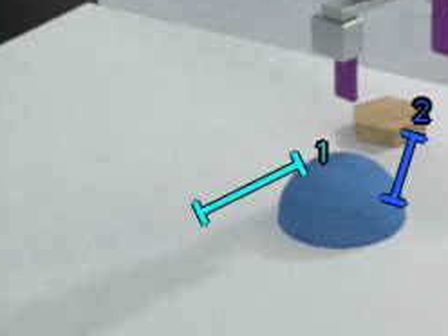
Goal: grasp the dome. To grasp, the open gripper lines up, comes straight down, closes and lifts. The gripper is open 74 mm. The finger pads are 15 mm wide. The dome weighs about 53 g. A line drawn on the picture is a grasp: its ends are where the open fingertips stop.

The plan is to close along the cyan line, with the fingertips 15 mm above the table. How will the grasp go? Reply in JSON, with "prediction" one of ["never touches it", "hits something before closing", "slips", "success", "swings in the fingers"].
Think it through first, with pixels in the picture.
Open fingertips: (200, 212) and (299, 163)
Way in: clear.
Between the pads: nothing. They close 1 mm to the side of it.
Answer: {"prediction": "never touches it"}
